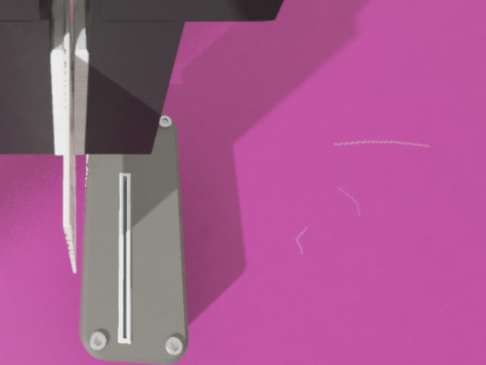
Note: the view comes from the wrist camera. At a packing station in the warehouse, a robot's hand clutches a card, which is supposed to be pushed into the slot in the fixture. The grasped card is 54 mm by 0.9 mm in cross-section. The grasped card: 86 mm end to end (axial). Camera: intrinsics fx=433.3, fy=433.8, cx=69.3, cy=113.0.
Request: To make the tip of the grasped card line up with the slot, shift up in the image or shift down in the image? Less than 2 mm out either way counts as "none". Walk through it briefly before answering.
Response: Tip at (74, 186), slot at (125, 251)
Gap along the axis ≈ 17.5 mm
Pushed straight in, it lands at (74, 199)
Its miss has a component of 51.6 px up in the image
Scale that way ≈ 2.82 px/mm
Offset = 51.6 / 2.82 = 18.3 mm
Answer: Down

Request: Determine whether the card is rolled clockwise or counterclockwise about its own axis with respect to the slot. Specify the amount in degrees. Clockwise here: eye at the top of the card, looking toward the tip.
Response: 3° counterclockwise

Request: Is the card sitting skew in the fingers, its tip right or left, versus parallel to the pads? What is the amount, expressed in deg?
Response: 1° right

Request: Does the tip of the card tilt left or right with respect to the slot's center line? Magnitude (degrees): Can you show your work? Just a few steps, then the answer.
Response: Tip at (74, 186)
50 mm back along its center line: (71, 130)
If it were straight, that would be at (76, 123)
The difference has a component of 4.9 px left
At about 4.4 px/mm, that's 4.9 / 4.4 = 1.1 mm
Its top leans asin(1.1 / 50) = 1° that way, so its tip points right
Answer: 1° right

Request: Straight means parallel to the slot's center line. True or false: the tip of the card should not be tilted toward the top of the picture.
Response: True

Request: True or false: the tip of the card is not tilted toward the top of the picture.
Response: False

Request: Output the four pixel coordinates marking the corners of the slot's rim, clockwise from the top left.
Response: (123, 178), (127, 178), (127, 335), (122, 335)

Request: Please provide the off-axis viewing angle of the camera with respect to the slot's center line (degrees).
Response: 11

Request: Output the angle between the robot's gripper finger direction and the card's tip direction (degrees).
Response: 16

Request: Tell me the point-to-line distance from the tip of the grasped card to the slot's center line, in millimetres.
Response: 25.5
